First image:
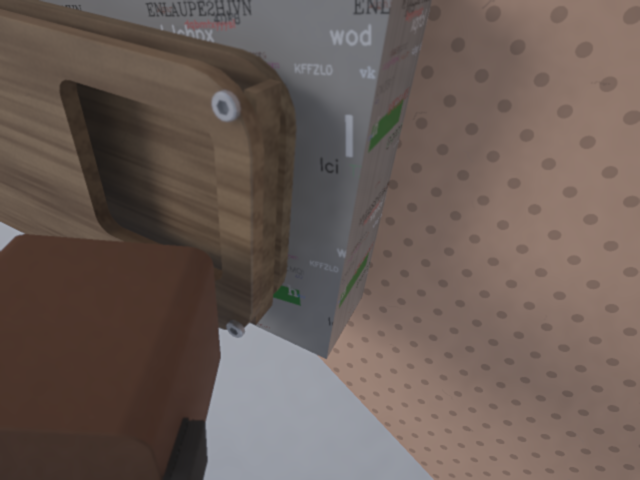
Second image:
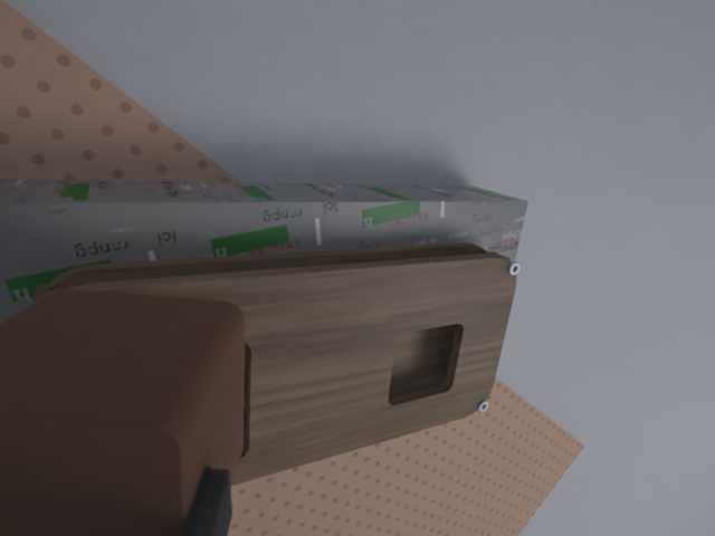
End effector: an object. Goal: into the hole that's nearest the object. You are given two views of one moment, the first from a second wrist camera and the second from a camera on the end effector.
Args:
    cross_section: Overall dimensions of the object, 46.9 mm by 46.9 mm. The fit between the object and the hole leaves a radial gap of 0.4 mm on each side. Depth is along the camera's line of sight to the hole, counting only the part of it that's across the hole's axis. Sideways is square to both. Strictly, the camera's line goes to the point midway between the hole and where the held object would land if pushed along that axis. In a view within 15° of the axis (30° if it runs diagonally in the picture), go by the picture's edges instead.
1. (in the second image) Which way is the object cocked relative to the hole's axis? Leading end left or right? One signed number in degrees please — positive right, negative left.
26
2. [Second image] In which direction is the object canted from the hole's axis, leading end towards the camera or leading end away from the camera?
away
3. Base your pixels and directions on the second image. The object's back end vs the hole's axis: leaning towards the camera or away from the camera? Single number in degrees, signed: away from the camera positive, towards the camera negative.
-3
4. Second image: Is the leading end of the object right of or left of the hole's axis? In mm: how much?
left, 4.2 mm
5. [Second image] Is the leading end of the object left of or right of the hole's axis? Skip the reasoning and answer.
left
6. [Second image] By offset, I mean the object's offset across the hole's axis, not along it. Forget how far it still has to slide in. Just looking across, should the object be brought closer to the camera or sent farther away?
farther away
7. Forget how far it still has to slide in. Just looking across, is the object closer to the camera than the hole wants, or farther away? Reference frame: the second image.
closer
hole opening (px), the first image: x=144, y=188
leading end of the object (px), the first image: x=129, y=308
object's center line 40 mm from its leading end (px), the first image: x=49, y=466
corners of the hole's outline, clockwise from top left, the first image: x=53, y=75, x=212, y=124, x=223, y=285, x=99, y=230
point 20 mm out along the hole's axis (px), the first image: x=78, y=225
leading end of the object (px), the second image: x=150, y=380
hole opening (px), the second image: x=173, y=417
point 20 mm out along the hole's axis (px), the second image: x=182, y=462
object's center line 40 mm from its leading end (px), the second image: x=52, y=515
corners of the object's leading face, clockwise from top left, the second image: x=41, y=286, x=245, y=301, x=243, y=459, x=65, y=450
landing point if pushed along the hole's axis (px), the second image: x=145, y=346
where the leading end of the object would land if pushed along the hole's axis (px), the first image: x=175, y=270
